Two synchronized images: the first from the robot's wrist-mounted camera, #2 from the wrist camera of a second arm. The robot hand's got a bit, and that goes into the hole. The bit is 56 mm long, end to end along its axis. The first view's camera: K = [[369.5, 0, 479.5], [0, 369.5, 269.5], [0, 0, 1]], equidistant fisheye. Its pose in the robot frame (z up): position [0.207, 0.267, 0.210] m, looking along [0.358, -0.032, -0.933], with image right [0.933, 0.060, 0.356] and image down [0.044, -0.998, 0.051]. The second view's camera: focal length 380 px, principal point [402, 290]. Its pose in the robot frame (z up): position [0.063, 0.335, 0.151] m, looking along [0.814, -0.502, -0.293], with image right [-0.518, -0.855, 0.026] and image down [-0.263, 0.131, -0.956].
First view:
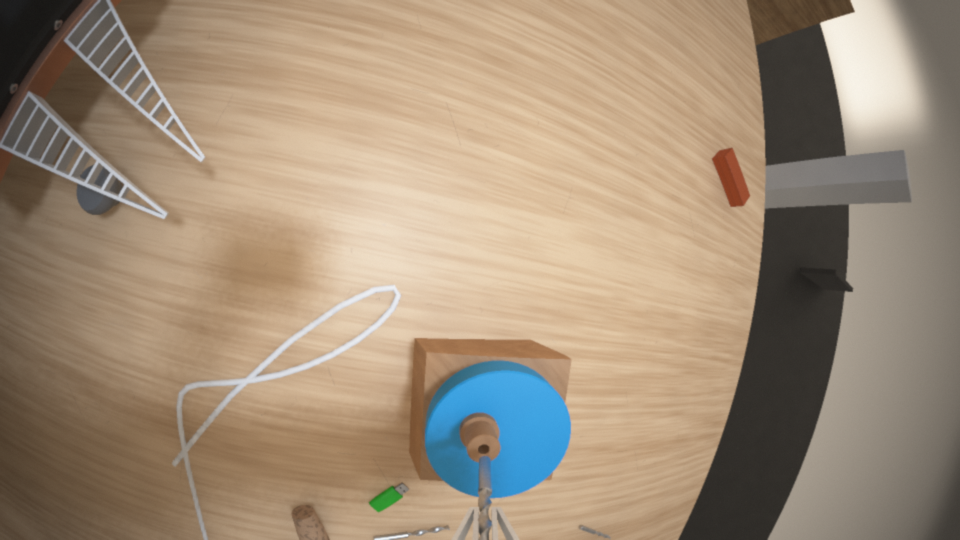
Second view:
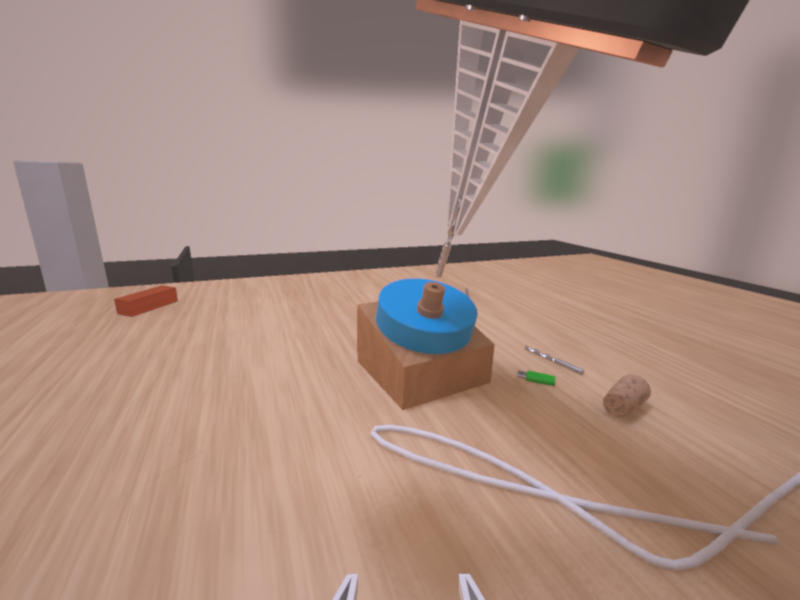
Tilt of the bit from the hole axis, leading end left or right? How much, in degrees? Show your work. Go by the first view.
Leading end at [484, 460]
30 mm back along its center line: [485, 501]
If it were straight, that would be at [496, 502]
The difference has a component of 10.3 px left
At about 2.94 px/mm, that's 10.3 / 2.94 = 3.5 mm
Its tail end leans asin(3.5 / 30) = 7° that way, so its leading end points right
Final answer: right, 7 degrees
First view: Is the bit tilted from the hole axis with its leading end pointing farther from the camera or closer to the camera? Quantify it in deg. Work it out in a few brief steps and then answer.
Leading end at [484, 460]
30 mm back along its center line: [485, 501]
If it were straight, that would be at [496, 502]
The difference has a component of 3.6 px closer to the camera
At about 2.17 px/mm, that's 3.6 / 2.17 = 1.7 mm
Its tail end leans asin(1.7 / 30) = 3° that way, so its leading end points farther from the camera
Final answer: farther, 3 degrees
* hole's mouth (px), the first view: [483, 449]
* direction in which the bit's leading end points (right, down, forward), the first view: [0.01, 0.00, 1.00]
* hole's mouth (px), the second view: [434, 286]
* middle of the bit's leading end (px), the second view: [438, 275]
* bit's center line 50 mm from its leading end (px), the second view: [458, 207]
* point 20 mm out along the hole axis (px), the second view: [440, 260]
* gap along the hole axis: 8.9 mm
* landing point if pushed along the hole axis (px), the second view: [435, 287]
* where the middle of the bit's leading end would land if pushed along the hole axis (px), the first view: [482, 449]
